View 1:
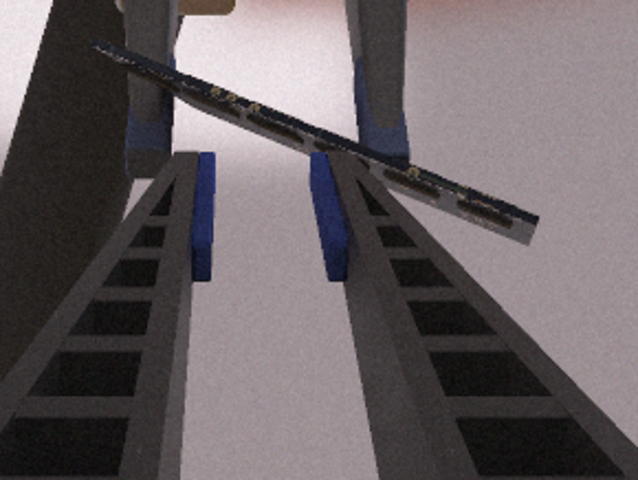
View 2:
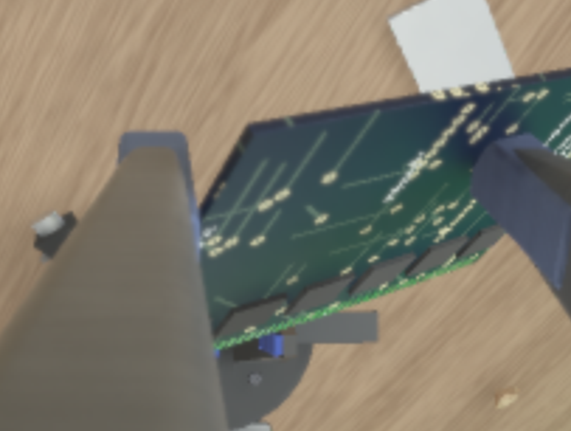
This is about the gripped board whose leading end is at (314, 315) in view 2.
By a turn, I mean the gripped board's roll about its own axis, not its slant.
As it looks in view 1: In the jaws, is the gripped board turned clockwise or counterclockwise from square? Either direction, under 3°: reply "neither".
clockwise
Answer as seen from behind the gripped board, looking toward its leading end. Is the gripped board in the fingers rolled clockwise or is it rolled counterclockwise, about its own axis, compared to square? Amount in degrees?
23.4° counterclockwise
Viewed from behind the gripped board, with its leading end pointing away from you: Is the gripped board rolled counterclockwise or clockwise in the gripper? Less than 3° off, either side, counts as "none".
counterclockwise
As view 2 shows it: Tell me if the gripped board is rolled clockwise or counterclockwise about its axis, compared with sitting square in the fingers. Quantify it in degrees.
23.4° counterclockwise
